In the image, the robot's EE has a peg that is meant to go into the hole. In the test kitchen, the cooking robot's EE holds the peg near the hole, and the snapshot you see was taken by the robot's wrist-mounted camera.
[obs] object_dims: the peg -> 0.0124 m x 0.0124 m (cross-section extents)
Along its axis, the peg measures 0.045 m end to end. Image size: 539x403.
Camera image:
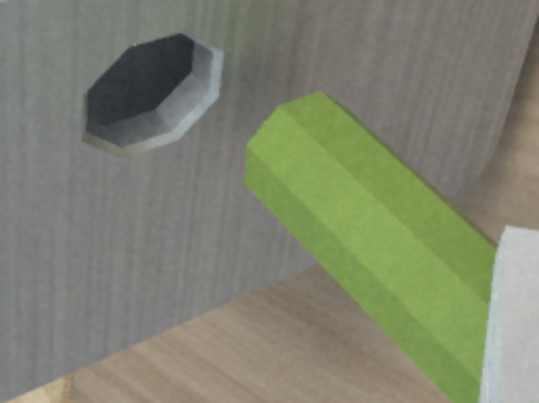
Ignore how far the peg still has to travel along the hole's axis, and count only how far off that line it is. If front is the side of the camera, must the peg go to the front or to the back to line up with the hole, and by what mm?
To the front, 13 mm.
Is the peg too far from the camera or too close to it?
Too far from the camera, by 13 mm.
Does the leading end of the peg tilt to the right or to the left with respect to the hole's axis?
left
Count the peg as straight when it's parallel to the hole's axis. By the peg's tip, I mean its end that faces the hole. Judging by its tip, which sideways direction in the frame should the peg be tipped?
Right
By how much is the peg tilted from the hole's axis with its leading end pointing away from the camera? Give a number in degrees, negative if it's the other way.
+5
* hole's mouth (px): (154, 95)
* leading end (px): (293, 142)
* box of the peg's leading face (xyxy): [246, 95, 339, 188]
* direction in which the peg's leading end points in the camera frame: [-0.67, -0.49, 0.56]
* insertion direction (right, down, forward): [-0.64, -0.58, 0.50]
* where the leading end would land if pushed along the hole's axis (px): (264, 108)
